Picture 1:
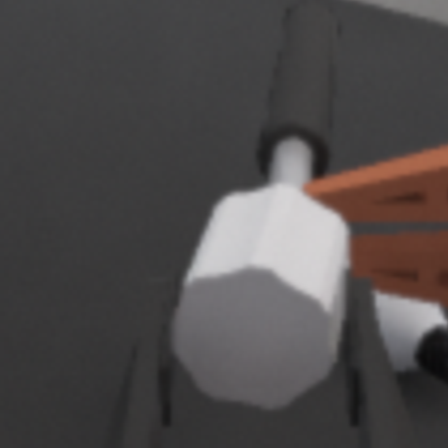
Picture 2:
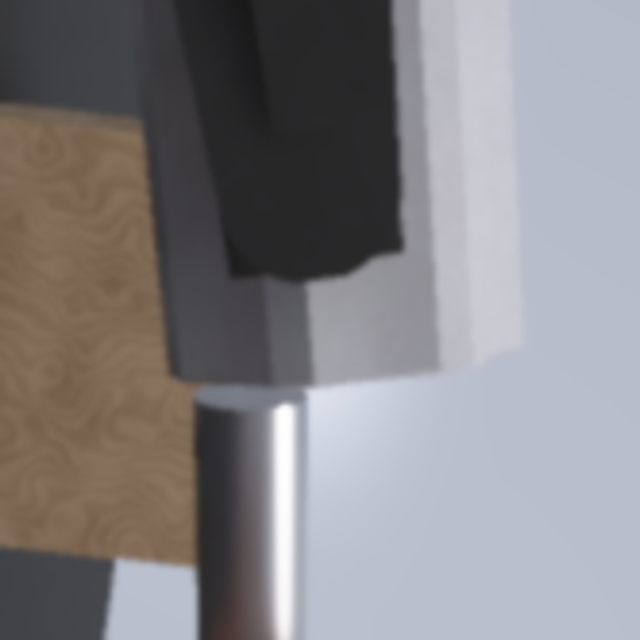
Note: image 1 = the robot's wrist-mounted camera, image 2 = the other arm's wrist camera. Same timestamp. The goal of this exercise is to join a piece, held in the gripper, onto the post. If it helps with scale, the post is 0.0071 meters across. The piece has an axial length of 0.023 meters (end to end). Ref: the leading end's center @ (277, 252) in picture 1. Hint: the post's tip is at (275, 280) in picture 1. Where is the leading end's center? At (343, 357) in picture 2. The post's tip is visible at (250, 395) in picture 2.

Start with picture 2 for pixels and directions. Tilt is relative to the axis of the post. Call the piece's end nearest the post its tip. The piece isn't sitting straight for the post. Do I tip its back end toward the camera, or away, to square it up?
Toward

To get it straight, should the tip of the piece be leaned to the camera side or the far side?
Lean it 5° to the far side.
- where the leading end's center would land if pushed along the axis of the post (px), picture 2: (342, 395)

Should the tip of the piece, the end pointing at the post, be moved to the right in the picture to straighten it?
No

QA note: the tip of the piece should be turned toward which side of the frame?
Left
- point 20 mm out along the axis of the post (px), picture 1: (266, 347)
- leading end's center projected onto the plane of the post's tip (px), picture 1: (278, 245)
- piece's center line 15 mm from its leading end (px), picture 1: (260, 307)
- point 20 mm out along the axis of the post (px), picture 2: (249, 51)

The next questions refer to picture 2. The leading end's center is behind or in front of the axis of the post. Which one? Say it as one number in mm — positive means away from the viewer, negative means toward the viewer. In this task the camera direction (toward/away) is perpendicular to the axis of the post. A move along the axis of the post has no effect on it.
0.1
